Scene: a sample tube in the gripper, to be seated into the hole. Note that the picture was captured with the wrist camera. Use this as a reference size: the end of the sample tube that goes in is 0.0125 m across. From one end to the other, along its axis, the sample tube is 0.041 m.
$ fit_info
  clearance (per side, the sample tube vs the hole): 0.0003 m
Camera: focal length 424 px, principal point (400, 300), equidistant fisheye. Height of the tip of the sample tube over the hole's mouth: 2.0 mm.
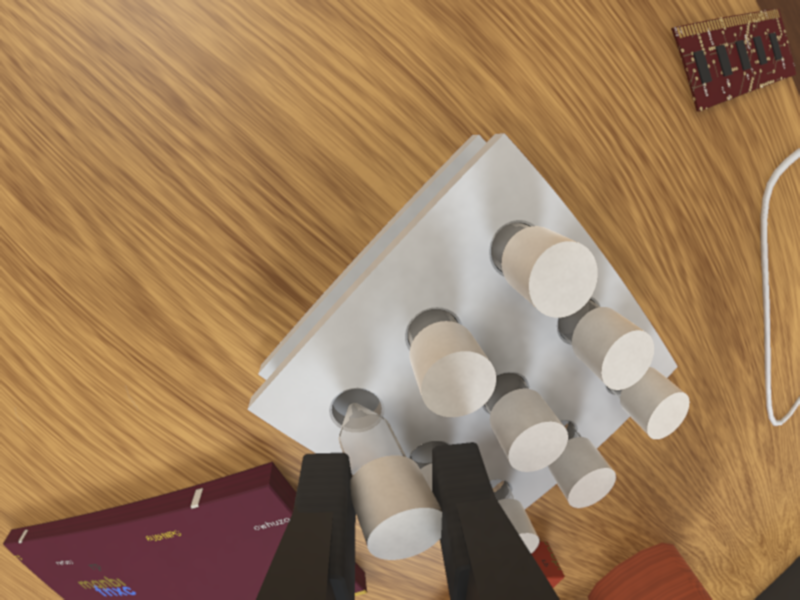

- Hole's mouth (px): (356, 411)
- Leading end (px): (354, 408)
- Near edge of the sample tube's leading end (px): (353, 403)
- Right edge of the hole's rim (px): (382, 409)
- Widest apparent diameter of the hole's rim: 50 px
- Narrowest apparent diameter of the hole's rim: 40 px
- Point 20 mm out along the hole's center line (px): (361, 463)
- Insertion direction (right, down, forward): [-0.14, -0.35, 0.93]
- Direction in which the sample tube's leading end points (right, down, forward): [-0.31, -0.35, 0.88]
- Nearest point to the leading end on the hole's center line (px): (357, 415)
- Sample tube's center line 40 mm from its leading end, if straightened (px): (365, 534)
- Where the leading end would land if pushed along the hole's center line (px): (353, 403)
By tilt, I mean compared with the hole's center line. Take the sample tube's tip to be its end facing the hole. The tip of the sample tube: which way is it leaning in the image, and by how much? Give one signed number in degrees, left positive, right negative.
11°
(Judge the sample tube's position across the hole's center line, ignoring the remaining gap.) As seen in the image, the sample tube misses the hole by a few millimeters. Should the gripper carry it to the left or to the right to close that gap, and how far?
To the right, 0.6 mm
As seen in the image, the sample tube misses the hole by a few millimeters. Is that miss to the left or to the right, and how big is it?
To the left, 0.6 mm
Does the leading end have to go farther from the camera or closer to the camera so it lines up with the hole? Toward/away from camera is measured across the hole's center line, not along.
Farther
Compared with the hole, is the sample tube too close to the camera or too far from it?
Too close
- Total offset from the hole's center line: 2.5 mm
